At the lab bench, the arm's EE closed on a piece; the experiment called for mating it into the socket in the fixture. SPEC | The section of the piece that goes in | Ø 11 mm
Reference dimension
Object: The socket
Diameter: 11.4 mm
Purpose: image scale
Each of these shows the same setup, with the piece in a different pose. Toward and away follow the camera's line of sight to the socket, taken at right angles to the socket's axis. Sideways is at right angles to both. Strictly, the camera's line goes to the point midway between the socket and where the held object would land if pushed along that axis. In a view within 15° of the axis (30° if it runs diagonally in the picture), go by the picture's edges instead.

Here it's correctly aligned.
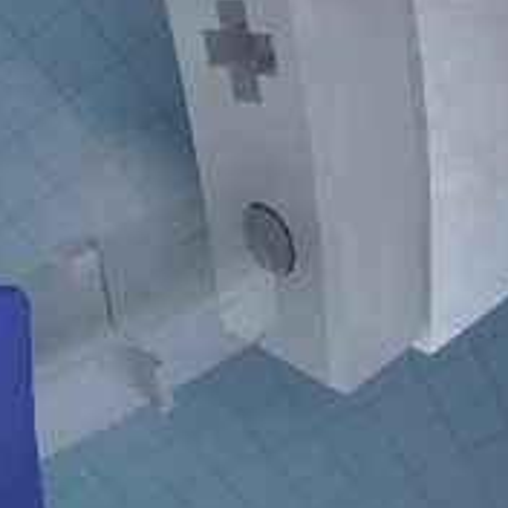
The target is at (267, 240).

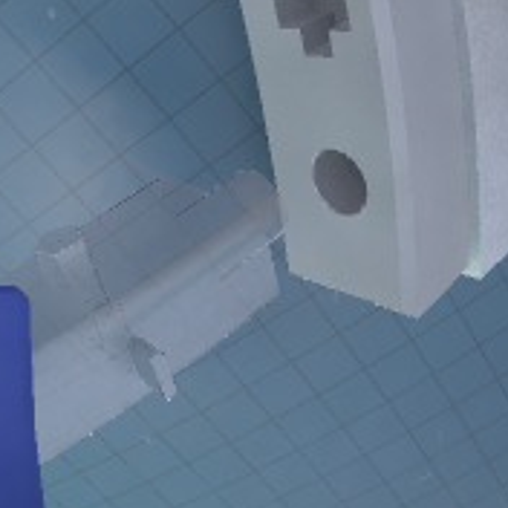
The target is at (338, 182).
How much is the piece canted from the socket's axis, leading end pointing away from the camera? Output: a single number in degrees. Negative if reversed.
-7

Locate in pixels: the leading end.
(262, 201)

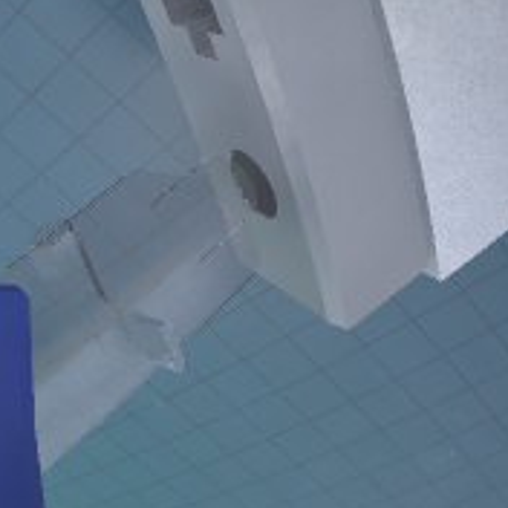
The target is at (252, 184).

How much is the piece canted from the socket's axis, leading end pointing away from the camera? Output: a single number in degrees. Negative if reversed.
16

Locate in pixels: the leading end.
(229, 185)

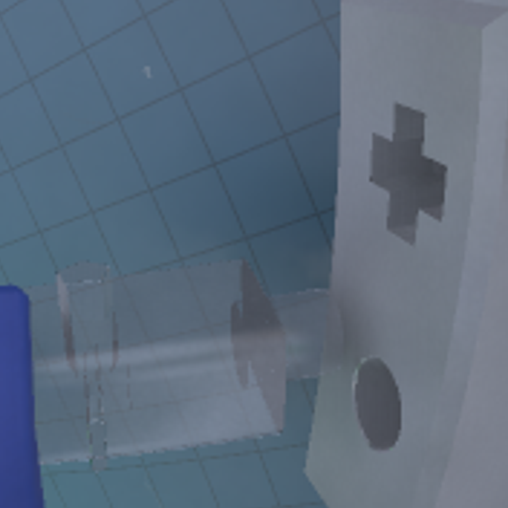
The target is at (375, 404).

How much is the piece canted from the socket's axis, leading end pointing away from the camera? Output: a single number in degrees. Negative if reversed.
-10

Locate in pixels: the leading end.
(330, 330)

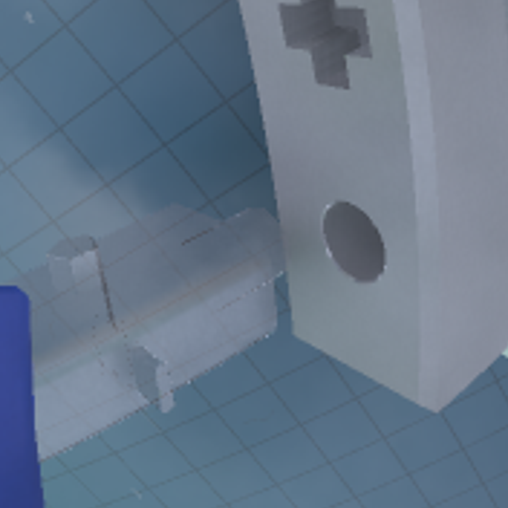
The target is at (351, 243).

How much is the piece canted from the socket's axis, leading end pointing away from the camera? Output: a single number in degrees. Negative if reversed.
2

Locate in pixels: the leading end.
(266, 240)

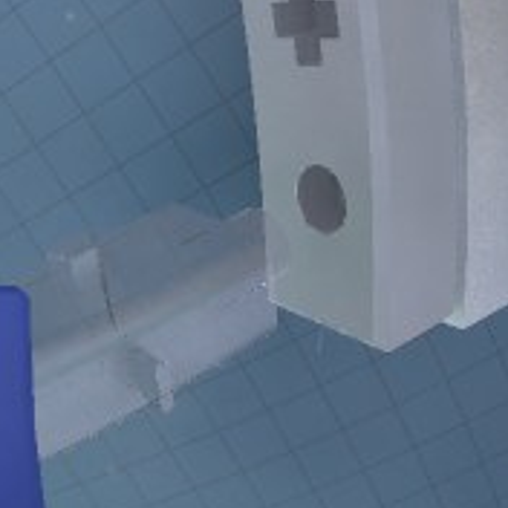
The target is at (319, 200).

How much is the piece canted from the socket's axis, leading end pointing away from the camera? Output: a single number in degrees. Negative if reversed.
-2

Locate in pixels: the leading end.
(266, 240)

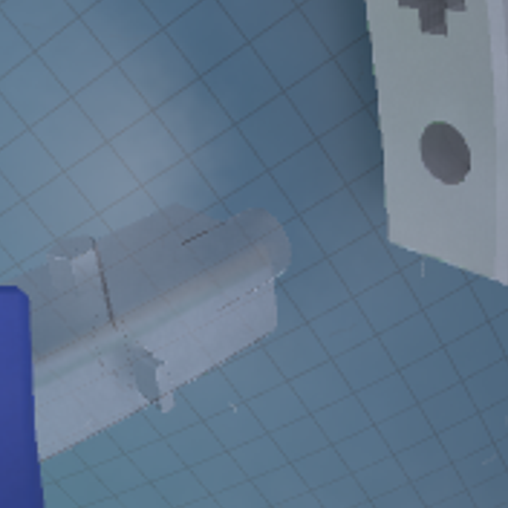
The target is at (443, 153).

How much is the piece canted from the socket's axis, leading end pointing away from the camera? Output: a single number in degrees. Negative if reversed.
0

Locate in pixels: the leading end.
(266, 240)

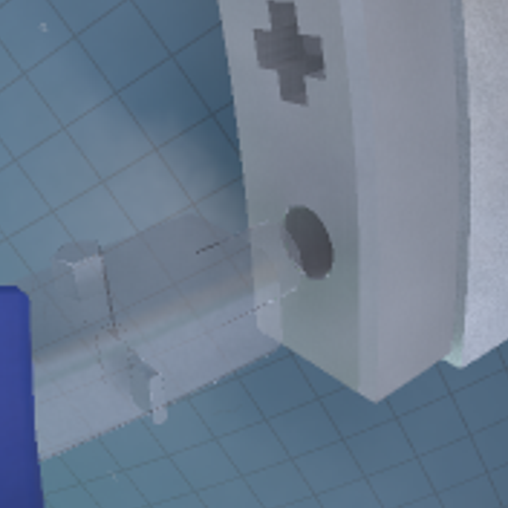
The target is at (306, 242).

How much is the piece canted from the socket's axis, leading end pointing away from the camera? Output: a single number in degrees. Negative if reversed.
0

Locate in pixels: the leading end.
(279, 255)
